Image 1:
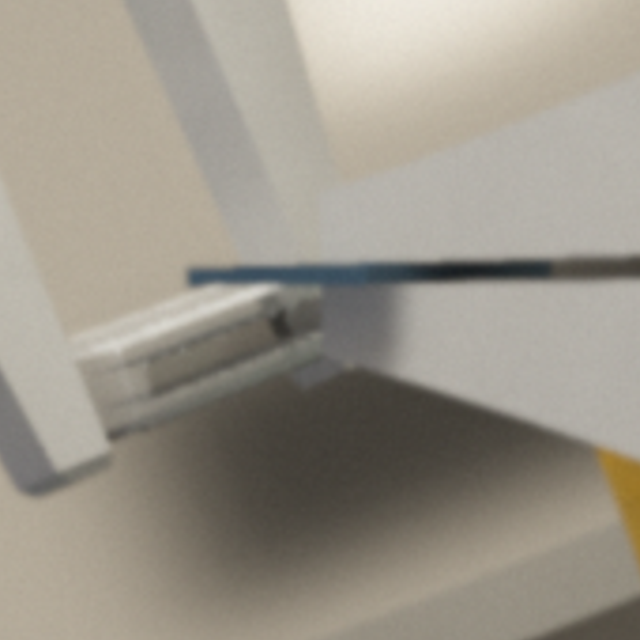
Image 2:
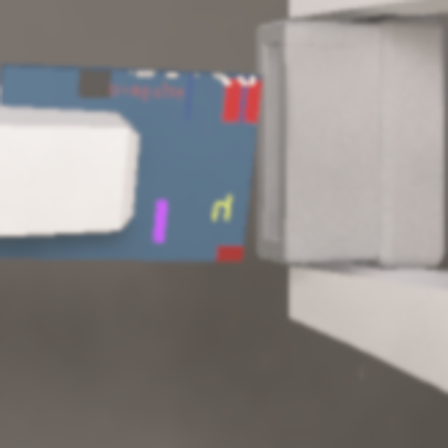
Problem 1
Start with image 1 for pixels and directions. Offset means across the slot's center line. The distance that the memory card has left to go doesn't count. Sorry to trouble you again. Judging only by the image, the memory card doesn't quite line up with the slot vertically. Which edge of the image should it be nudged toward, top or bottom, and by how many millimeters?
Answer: Bottom, 6.8 mm

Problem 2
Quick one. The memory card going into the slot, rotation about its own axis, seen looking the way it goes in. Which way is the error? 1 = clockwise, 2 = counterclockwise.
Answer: 1

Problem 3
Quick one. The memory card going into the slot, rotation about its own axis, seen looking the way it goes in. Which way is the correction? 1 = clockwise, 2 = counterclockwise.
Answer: 2

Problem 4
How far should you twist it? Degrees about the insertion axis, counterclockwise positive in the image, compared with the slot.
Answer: +16

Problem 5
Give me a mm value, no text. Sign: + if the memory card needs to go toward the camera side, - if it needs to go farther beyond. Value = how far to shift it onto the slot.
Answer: 2.6

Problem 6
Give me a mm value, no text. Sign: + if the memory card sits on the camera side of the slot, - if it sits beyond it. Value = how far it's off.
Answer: -2.6

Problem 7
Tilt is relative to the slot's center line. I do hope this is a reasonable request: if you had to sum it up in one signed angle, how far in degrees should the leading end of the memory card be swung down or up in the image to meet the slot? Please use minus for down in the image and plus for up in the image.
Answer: -7°

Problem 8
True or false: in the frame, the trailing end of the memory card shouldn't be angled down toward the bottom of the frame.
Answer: True

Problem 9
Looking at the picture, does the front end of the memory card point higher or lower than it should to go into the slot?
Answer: higher
